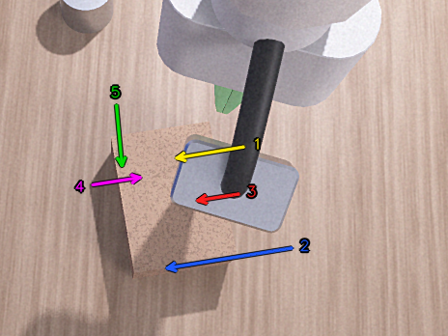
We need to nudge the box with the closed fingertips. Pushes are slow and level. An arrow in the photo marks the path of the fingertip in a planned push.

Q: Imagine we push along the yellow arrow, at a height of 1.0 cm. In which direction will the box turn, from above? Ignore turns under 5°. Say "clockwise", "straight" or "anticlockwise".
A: anticlockwise

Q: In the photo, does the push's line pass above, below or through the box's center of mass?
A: Above it

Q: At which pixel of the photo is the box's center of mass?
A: (170, 201)

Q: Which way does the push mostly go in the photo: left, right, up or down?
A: left

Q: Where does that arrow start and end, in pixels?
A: From (243, 146) to (177, 158)
